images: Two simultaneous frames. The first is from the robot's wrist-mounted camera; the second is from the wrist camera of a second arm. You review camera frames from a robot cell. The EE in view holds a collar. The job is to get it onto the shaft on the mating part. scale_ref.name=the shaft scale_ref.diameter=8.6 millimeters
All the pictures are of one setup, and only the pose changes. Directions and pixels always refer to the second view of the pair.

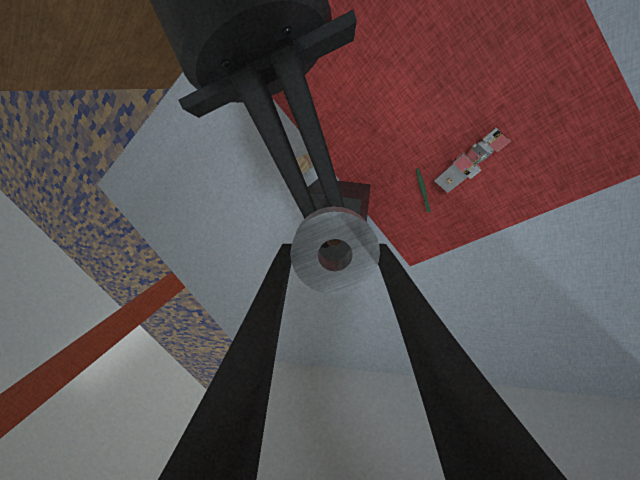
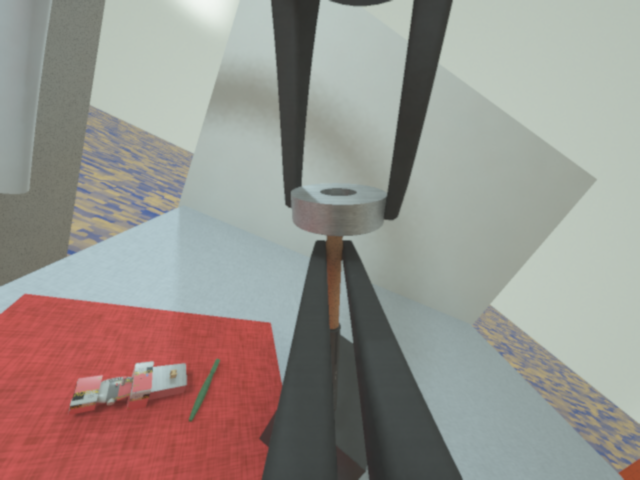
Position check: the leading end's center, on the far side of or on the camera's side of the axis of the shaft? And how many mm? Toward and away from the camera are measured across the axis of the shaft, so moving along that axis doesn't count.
far side, 2.5 mm
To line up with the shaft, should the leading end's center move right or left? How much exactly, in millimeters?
left, 1.2 mm
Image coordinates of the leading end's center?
[337, 218]
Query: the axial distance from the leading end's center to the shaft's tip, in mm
2.7 mm

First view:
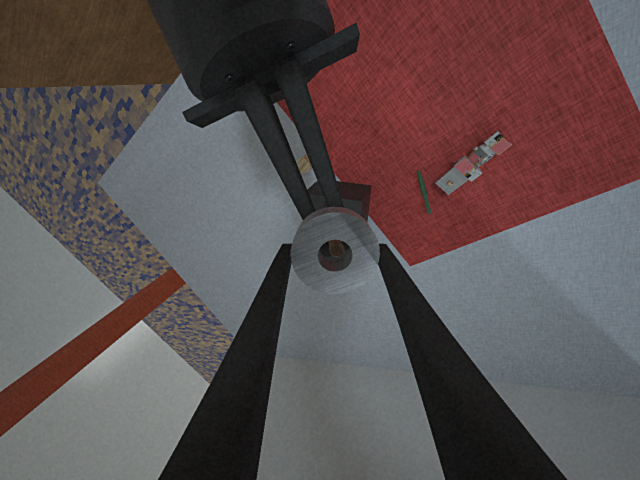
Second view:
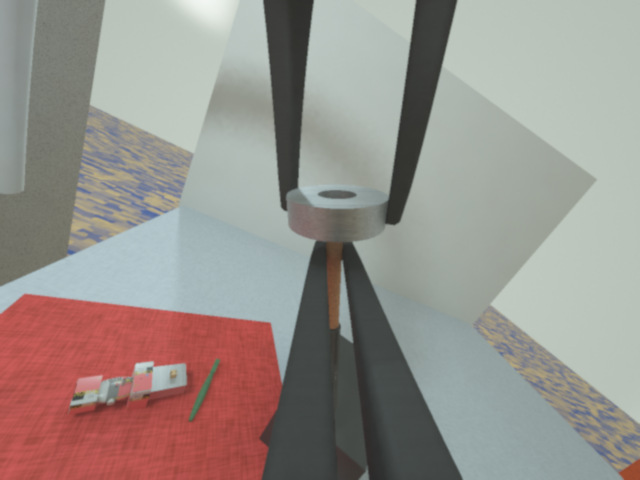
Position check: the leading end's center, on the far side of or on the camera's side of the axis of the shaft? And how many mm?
camera's side, 4.6 mm
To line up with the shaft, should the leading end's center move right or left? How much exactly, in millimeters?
left, 0.6 mm
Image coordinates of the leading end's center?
[336, 222]
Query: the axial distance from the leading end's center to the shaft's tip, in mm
3.1 mm

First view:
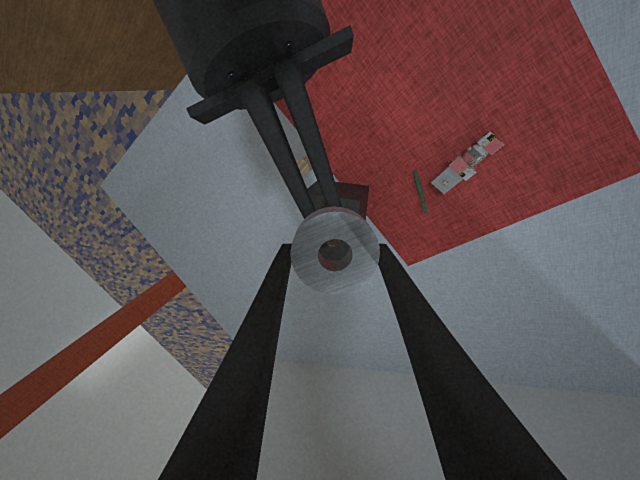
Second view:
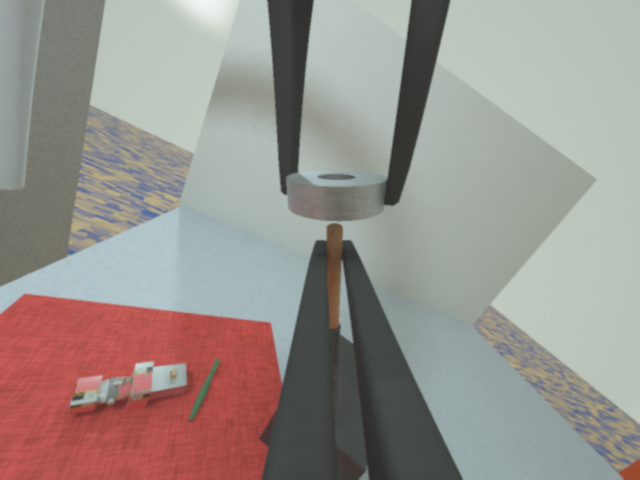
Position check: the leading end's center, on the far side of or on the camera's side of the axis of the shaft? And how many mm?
0.0 mm
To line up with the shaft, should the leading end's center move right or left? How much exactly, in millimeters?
0.0 mm
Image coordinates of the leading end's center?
[335, 205]
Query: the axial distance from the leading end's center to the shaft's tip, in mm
10.2 mm

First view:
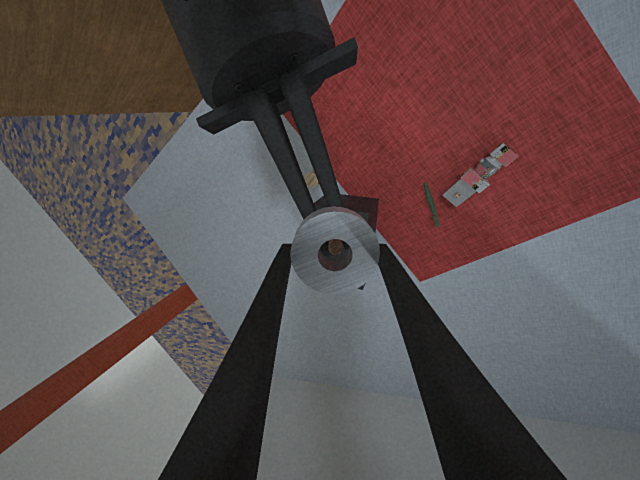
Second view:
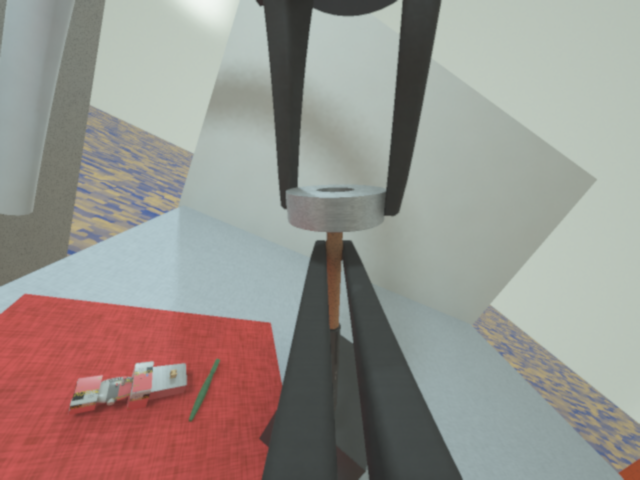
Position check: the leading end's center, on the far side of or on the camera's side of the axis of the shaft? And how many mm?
camera's side, 2.8 mm
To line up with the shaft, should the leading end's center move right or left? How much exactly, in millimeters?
left, 0.2 mm
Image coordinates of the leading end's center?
[335, 218]
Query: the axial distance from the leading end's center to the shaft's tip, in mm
4.6 mm

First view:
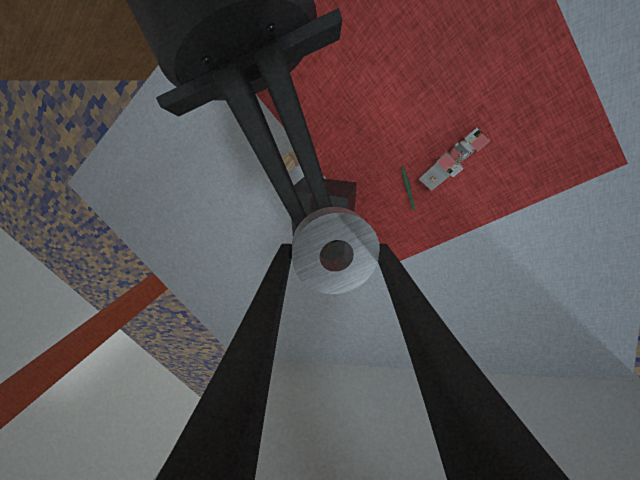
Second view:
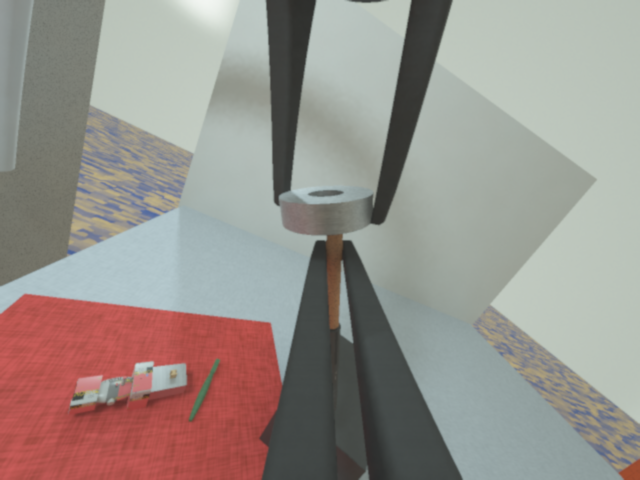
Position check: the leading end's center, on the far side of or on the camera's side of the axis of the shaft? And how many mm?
far side, 3.1 mm
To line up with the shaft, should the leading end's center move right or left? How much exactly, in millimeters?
right, 4.1 mm
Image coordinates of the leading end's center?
[326, 219]
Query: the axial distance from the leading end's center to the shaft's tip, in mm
1.7 mm
